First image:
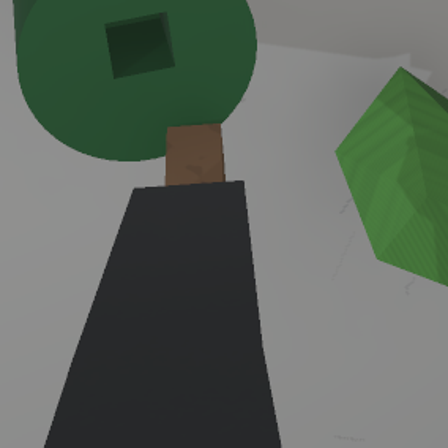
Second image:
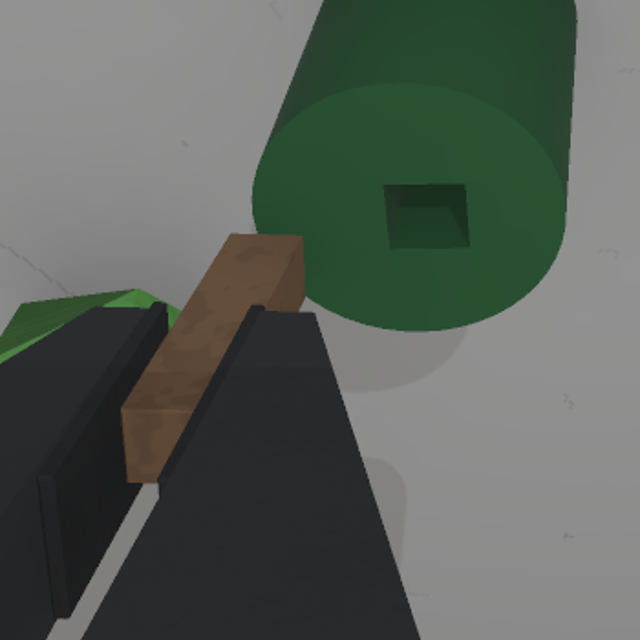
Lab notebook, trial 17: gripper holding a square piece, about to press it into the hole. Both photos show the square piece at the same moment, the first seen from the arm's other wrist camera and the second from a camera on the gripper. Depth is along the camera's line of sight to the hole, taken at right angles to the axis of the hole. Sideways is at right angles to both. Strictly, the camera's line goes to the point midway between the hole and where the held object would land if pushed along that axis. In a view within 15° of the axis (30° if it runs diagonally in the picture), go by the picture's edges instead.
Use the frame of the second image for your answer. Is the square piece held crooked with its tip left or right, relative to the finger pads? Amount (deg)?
0 deg

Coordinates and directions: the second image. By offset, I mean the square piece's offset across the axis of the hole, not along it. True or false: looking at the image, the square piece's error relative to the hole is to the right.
False

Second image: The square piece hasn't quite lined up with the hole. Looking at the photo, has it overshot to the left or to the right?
It has overshot to the left.

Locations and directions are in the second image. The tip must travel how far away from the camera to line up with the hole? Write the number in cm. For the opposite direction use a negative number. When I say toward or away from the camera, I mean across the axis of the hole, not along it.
-1.0

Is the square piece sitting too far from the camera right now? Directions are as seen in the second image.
Yes

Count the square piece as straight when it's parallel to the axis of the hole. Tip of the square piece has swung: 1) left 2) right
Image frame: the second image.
2

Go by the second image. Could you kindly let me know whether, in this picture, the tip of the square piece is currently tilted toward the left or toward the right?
The tip is tilted toward the right.

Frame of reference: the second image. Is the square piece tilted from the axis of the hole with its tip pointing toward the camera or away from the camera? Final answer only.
Away

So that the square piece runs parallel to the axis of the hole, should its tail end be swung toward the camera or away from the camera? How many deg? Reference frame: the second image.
Away, 9 deg
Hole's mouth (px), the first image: (140, 45)
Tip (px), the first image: (196, 147)
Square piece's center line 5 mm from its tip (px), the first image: (196, 170)
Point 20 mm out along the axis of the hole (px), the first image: (162, 130)
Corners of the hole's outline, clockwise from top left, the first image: (104, 23), (166, 11), (175, 66), (113, 79)
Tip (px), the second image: (268, 265)
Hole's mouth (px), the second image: (427, 216)
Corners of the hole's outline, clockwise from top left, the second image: (383, 184), (465, 183), (469, 247), (389, 249)
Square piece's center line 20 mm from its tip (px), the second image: (209, 374)
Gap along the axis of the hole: 0.1 cm
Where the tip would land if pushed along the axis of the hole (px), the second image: (270, 259)
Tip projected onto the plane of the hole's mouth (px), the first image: (195, 143)

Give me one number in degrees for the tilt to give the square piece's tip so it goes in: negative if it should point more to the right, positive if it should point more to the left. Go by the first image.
+10°

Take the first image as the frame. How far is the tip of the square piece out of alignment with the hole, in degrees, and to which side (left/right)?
10 degrees, right
